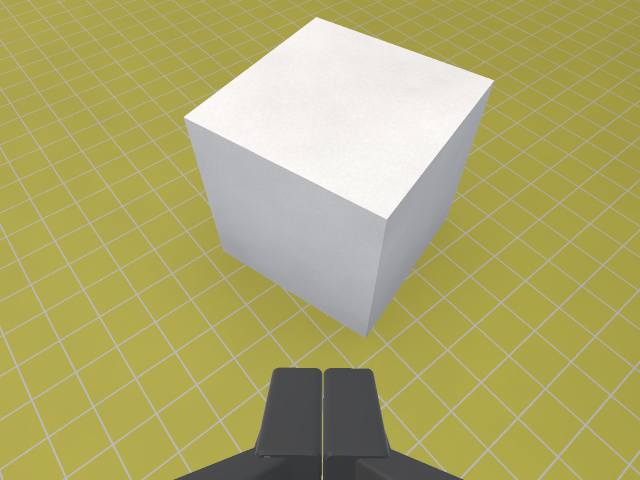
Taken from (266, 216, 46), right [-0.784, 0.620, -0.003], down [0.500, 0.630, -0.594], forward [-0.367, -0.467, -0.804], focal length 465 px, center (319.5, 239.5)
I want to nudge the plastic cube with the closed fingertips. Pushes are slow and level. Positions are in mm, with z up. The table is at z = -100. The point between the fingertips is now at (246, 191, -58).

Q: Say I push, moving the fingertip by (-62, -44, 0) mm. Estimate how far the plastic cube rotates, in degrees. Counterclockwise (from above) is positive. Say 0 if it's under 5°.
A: 32
